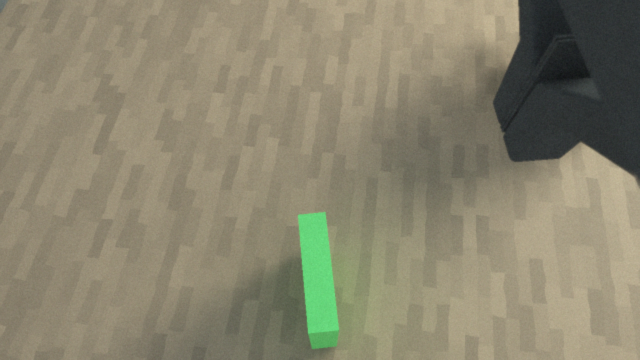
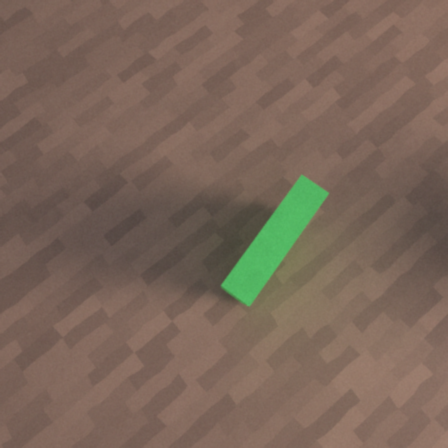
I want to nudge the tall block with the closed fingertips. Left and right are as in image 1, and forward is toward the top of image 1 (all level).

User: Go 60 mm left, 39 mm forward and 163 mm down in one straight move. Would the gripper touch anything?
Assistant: Yes
